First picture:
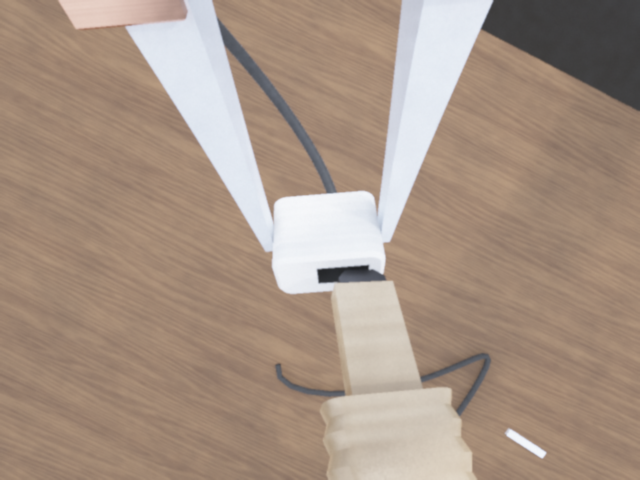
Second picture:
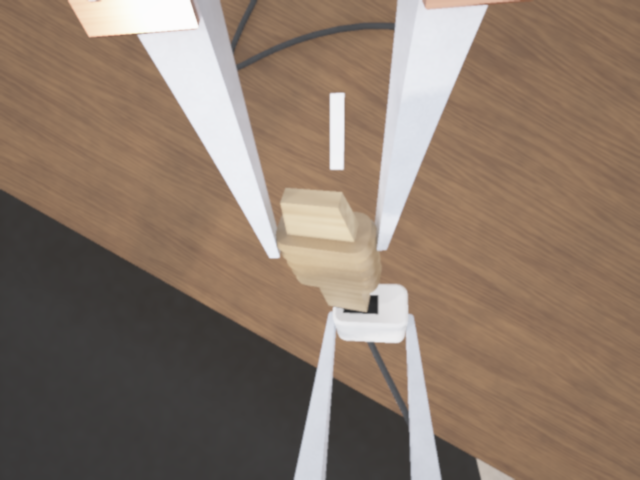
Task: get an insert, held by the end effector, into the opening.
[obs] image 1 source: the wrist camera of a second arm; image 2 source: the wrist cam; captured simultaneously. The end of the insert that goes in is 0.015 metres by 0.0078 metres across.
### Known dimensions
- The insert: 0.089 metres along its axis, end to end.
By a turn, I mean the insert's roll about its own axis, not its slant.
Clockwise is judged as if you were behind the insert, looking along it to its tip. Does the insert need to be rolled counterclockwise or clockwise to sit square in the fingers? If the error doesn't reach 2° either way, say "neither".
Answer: Counterclockwise
